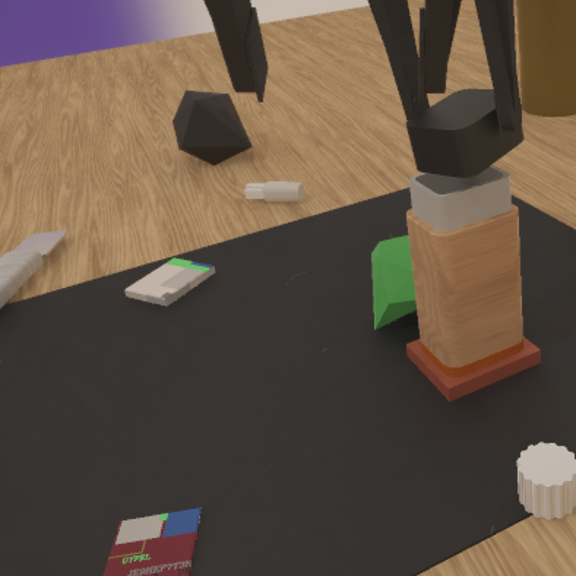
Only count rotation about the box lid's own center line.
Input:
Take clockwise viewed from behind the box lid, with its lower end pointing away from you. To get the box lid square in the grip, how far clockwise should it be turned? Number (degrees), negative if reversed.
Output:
-13
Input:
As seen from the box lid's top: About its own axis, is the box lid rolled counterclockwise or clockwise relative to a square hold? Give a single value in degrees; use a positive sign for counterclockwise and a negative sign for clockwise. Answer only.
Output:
-13
